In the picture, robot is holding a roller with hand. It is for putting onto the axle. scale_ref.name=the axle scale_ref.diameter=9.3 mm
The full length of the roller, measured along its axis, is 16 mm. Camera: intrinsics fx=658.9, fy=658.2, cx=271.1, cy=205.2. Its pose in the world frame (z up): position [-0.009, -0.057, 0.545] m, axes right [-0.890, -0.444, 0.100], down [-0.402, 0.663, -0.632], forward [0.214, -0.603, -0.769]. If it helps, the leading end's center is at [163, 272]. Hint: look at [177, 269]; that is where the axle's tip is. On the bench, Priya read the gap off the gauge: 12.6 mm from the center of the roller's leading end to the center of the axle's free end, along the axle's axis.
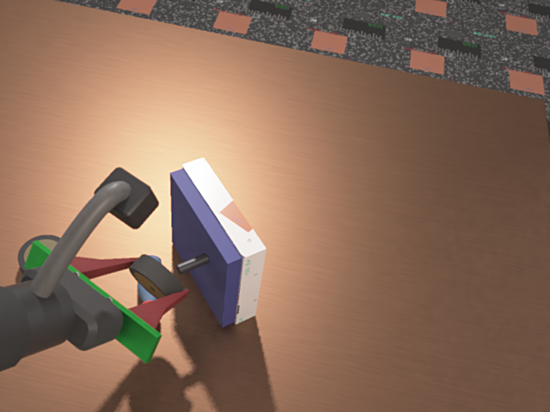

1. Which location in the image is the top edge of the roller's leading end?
[142, 253]
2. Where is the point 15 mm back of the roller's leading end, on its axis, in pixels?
[151, 285]
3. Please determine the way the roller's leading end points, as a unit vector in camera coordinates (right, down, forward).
[0.60, -0.70, 0.39]
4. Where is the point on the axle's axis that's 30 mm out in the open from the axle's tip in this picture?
[144, 283]
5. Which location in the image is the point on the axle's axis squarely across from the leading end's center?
[164, 275]
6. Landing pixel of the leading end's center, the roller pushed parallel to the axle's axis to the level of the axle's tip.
[176, 267]
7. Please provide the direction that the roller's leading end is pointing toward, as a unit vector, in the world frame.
[-0.17, -0.96, 0.20]
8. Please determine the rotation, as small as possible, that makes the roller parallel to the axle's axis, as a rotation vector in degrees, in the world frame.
[10, -7, -22]
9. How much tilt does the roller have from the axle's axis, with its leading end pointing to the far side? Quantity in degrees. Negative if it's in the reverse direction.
1
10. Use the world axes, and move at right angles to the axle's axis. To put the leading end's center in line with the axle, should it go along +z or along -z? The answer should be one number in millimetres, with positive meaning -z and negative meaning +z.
1.2
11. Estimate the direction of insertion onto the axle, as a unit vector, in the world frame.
[-0.54, -0.84, 0.00]
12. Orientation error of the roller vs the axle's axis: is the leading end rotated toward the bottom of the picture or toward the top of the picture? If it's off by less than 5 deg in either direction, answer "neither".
Up
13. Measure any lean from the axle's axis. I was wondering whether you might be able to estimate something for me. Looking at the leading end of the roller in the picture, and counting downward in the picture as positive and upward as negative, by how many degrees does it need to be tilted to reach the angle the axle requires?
+25°
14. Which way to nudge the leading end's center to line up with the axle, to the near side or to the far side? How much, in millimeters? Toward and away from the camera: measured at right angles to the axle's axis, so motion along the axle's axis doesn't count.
Can't tell exactly from this view: probably between 3.0 mm to the near side and 12.0 mm to the far side. A closer look or another angle would help.
